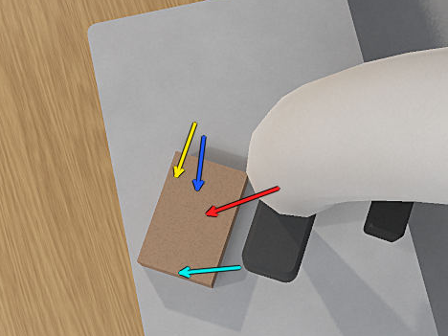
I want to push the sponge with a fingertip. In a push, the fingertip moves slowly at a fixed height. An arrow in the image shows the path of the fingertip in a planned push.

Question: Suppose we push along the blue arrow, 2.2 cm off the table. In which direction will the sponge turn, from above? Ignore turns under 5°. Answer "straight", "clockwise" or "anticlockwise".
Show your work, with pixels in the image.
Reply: The push goes from [203, 137] to [197, 188].
In the image, it goes mostly down.
The center of mass is at [194, 219].
The push's line passes through the center of mass.
Pushing down, through the center of mass, slides it with almost no turn.
Answer: straight
